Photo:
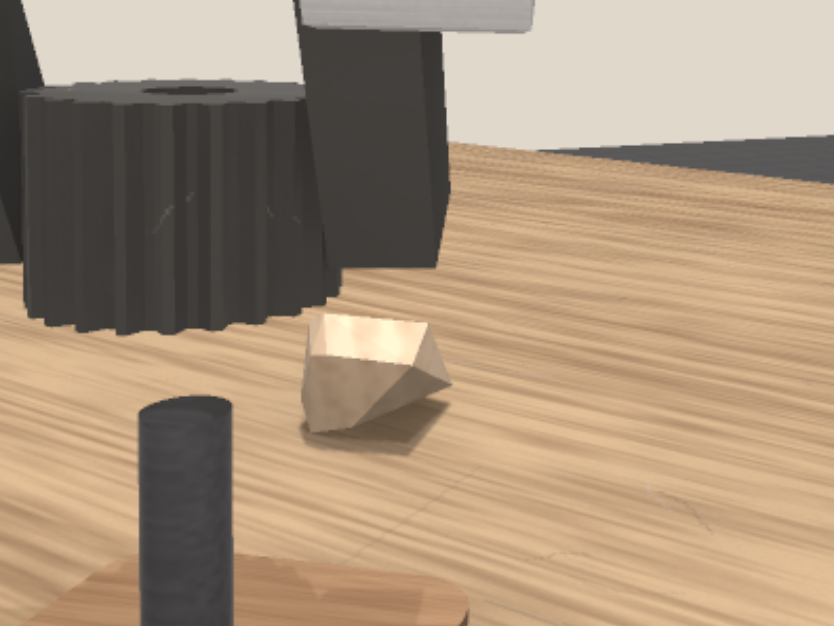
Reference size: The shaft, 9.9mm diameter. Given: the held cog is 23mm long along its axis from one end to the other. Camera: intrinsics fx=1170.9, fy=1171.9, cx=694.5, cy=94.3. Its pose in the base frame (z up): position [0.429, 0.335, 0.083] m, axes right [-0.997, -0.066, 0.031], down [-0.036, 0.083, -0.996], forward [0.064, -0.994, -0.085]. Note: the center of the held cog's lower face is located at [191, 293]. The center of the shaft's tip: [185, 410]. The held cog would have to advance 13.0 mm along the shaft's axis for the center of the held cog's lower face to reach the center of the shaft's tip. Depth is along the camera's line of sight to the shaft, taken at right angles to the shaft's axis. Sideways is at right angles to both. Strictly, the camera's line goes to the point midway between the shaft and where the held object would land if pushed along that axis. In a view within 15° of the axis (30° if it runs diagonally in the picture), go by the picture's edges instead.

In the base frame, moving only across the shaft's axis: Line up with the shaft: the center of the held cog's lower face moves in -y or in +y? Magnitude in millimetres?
+y, 1.8 mm
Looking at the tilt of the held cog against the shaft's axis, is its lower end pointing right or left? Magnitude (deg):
0.0 deg
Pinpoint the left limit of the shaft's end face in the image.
[137, 415]
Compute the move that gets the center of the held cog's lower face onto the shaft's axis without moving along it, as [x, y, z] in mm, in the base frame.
[-0.2, 1.8, 0.0]
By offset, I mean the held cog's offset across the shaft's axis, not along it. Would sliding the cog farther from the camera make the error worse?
Yes
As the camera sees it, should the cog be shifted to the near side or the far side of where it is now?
the near side
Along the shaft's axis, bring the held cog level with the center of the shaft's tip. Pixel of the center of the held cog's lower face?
[191, 404]
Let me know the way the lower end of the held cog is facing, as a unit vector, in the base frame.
[0.00, 0.00, -1.00]
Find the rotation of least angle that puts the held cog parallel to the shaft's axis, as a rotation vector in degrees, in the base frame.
[0, 0, 0]
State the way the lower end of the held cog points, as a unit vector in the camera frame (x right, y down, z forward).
[-0.03, 1.00, 0.09]
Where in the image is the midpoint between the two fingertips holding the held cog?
[197, 233]
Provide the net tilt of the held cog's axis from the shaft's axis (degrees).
0.0 deg
